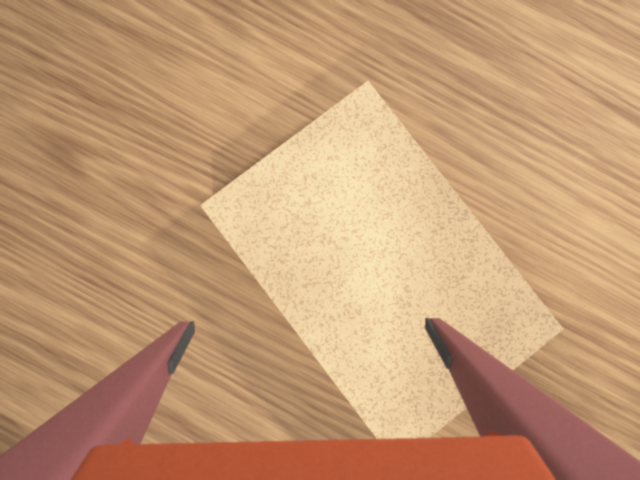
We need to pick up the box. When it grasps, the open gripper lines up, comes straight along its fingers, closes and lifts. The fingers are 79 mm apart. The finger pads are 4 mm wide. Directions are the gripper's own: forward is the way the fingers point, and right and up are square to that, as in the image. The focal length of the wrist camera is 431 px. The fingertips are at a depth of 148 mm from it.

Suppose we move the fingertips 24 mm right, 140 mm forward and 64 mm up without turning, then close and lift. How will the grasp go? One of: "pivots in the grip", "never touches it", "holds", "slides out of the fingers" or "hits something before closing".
slides out of the fingers
